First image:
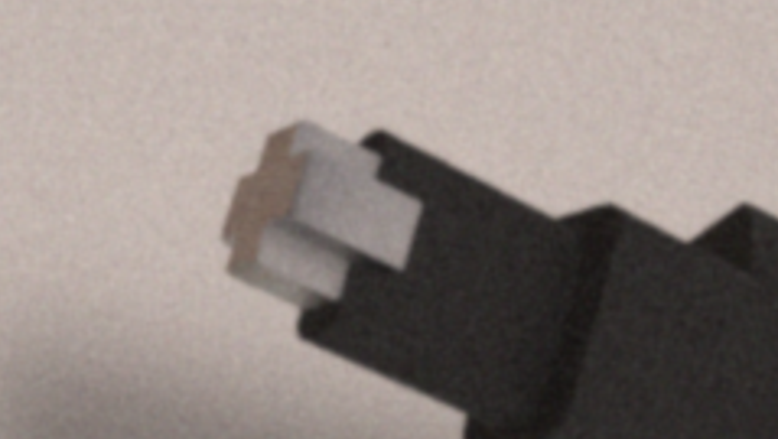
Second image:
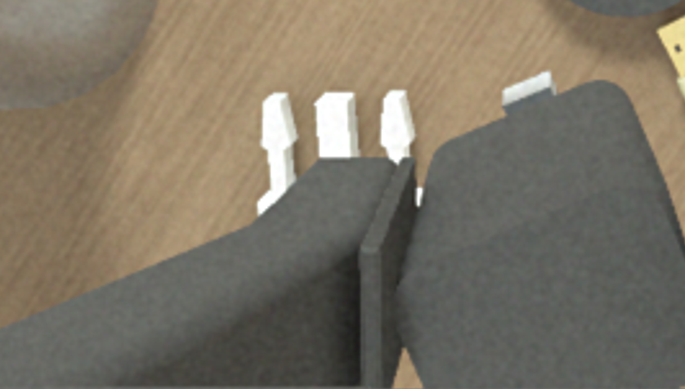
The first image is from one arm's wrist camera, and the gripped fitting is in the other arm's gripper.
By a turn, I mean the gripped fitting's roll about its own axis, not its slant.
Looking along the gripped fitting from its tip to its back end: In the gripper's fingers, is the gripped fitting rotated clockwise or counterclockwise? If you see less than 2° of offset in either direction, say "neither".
clockwise

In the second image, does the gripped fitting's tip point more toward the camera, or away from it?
away
